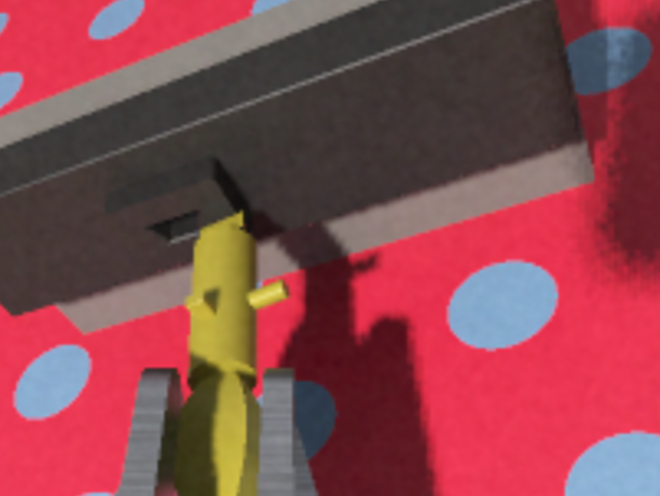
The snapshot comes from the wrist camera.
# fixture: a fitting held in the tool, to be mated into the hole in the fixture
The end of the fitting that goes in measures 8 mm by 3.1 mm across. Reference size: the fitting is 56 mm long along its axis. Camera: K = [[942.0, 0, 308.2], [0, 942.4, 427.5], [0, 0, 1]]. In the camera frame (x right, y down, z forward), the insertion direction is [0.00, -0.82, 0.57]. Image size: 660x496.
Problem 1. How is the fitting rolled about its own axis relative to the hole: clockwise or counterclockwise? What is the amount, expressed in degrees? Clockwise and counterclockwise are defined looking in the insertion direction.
counterclockwise, 3.7 degrees
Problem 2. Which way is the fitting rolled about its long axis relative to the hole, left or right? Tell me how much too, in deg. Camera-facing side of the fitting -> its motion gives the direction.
left, 3.7 degrees
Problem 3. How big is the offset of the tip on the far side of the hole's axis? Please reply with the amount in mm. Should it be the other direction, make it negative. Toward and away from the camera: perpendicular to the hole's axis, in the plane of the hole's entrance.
-2.0
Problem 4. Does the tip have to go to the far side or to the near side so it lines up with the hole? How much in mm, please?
far side, 2.0 mm
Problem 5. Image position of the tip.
(226, 226)
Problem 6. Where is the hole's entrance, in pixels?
(178, 228)
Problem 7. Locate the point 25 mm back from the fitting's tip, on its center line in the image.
(223, 343)
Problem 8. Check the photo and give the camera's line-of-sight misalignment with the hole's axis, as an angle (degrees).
44.1 degrees
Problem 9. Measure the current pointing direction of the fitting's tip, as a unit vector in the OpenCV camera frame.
[-0.03, -0.81, 0.58]
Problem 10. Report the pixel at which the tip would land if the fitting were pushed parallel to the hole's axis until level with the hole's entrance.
(226, 225)
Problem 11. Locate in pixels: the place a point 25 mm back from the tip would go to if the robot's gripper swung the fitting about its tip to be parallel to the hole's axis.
(217, 346)
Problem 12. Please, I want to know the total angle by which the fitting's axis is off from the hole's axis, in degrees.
2.3 degrees
